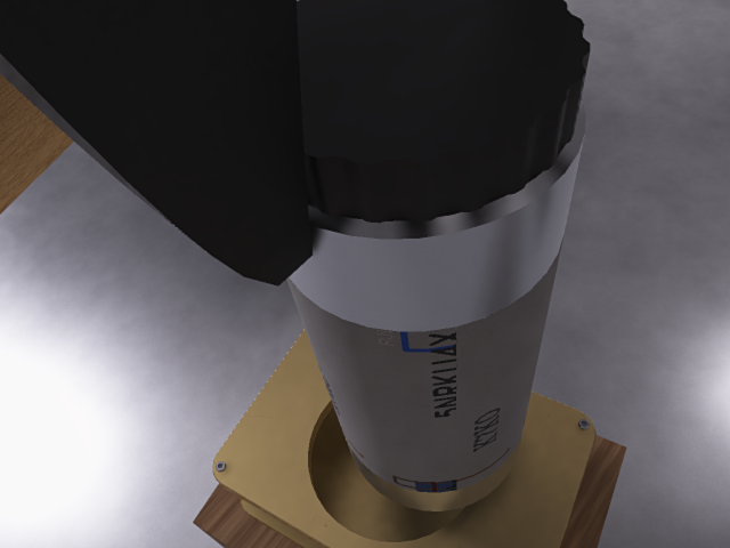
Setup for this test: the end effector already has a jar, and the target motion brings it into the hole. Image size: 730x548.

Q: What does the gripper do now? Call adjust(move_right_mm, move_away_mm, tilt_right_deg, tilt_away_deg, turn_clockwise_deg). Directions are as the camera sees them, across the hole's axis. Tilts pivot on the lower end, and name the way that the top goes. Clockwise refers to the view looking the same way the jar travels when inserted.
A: adjust(-16.4, -2.7, -1, 0, 0)
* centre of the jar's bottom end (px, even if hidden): (432, 424)
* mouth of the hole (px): (393, 448)
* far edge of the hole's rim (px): (382, 372)
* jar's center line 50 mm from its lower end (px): (426, 356)
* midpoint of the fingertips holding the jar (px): (412, 150)
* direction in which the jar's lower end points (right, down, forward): [0.12, 0.63, 0.77]
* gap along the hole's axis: 10 mm
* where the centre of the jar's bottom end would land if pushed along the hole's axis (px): (433, 435)
